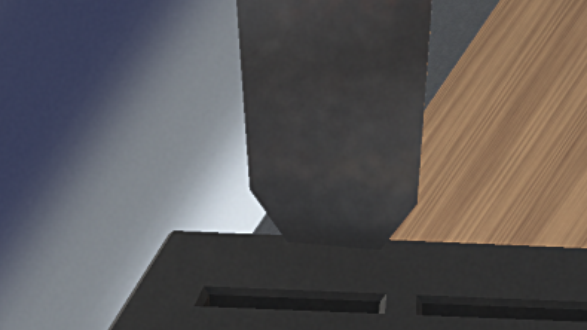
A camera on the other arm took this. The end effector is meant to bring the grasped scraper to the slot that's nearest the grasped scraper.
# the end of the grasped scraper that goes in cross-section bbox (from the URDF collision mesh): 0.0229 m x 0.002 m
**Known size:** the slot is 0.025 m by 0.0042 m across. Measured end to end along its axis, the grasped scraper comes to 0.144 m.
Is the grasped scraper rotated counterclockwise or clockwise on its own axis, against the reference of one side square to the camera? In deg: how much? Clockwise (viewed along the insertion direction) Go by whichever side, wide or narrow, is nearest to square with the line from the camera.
Clockwise, 7 degrees

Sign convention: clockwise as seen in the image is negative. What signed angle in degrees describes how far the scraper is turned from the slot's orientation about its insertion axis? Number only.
-2

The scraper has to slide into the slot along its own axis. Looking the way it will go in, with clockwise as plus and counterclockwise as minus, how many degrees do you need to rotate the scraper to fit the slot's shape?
-2°

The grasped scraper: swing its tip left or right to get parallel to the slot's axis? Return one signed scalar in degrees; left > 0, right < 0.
-1

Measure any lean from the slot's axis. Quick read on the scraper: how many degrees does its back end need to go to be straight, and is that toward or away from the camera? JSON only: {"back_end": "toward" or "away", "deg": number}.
{"back_end": "away", "deg": 5}

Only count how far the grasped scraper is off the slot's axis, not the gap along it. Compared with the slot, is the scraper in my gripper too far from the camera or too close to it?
It's too far from the camera.

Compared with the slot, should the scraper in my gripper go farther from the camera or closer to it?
It should go closer to the camera.

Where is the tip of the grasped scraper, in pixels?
(334, 244)

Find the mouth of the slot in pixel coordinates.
(292, 299)

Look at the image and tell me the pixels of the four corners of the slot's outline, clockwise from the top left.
(208, 289), (380, 296), (378, 310), (201, 303)

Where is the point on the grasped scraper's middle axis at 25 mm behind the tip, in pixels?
(334, 69)

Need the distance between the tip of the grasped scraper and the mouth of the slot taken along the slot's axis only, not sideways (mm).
7 mm

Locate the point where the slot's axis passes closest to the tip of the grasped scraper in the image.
(290, 254)

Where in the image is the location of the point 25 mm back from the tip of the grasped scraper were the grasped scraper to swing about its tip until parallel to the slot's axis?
(330, 64)

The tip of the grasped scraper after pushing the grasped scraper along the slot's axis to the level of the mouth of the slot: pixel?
(335, 288)
